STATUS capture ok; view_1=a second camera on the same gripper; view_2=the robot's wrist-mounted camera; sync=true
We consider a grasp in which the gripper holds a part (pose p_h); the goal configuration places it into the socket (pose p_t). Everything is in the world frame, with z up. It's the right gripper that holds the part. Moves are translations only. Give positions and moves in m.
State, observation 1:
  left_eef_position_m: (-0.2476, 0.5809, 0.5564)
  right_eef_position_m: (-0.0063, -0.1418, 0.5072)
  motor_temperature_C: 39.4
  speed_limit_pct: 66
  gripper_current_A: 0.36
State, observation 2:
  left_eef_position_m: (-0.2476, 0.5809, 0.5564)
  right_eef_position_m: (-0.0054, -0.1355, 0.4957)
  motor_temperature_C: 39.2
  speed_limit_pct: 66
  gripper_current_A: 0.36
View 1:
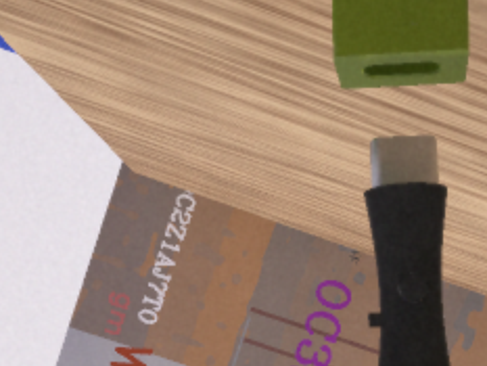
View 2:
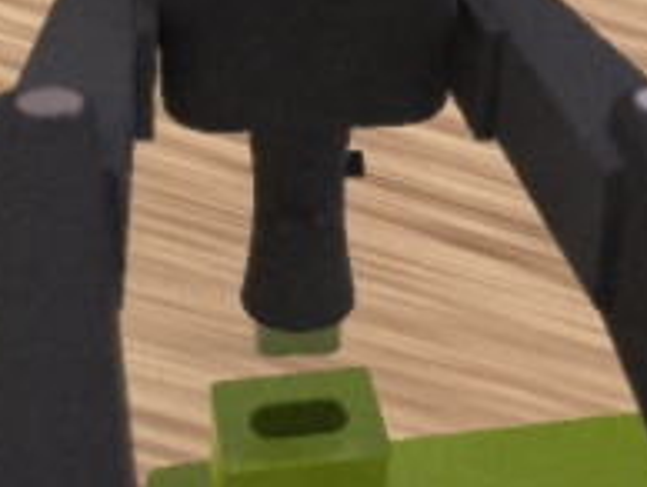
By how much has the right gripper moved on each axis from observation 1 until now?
(0.0009, 0.0063, -0.0115)
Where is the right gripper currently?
(-0.0054, -0.1355, 0.4957)
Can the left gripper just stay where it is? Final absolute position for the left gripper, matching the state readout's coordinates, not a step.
(-0.2476, 0.5809, 0.5564)
